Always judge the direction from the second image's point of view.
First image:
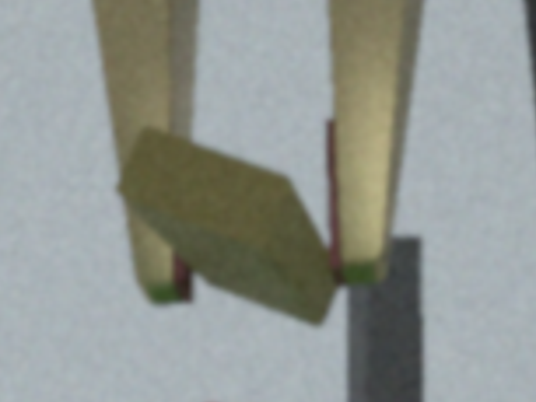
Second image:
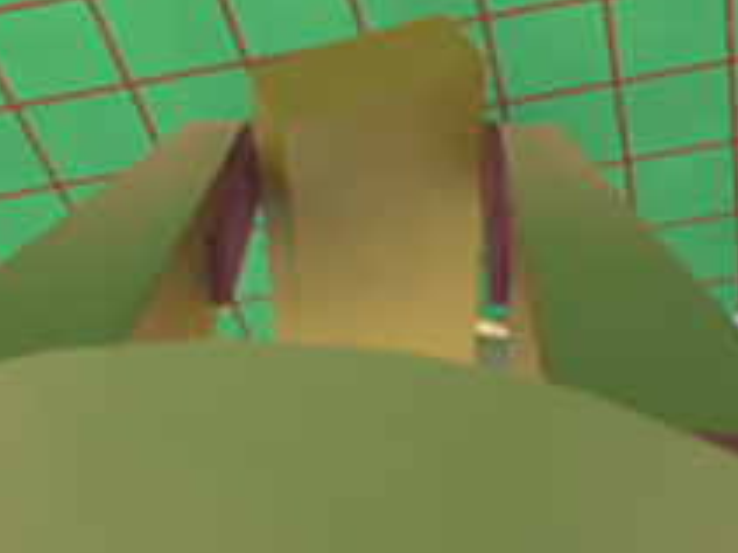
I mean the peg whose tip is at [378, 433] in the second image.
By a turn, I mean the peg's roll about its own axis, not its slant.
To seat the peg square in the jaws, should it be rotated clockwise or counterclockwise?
Clockwise
